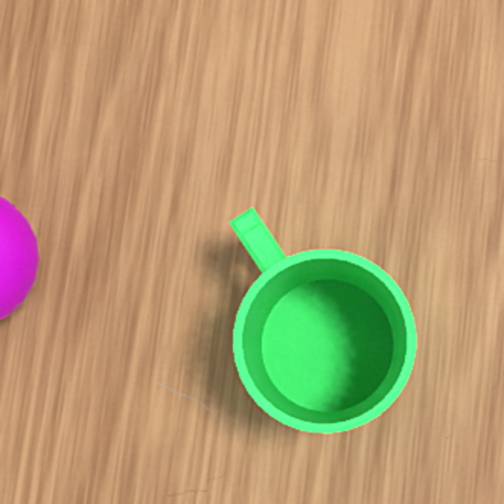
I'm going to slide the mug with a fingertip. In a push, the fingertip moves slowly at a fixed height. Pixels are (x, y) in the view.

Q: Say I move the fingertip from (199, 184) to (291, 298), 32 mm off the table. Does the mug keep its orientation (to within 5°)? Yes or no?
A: Yes
